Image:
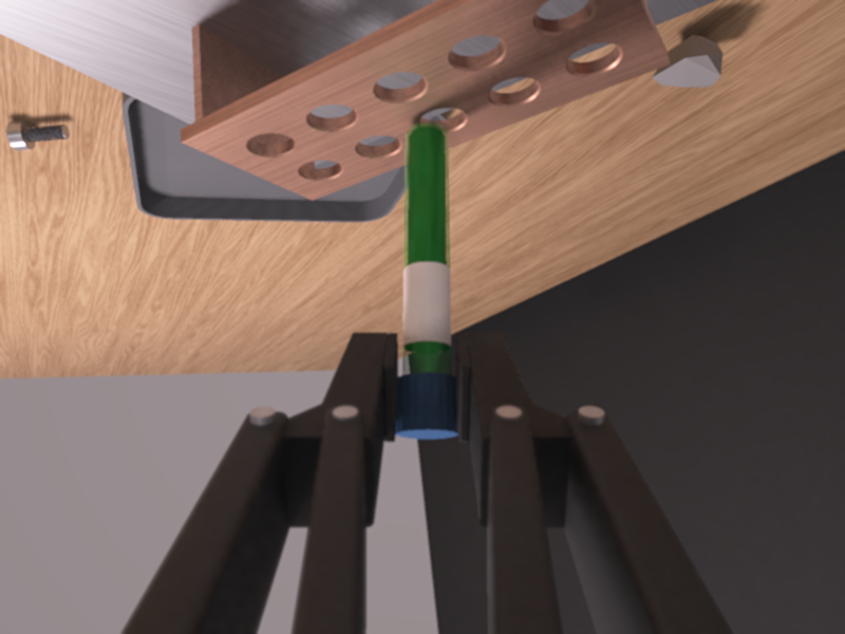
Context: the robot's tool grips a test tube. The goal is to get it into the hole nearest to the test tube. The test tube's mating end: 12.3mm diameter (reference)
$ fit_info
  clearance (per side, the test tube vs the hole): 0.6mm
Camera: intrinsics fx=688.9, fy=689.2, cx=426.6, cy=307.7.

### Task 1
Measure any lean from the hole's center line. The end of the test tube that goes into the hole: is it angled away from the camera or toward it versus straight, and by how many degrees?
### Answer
Away from the camera, 5°
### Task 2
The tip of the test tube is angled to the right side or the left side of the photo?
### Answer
It is angled to the right side.
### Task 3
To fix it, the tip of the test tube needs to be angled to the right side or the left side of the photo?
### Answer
It needs to be angled to the left side.
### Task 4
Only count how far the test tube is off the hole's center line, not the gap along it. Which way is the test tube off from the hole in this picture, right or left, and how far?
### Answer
Left, 5.0 mm
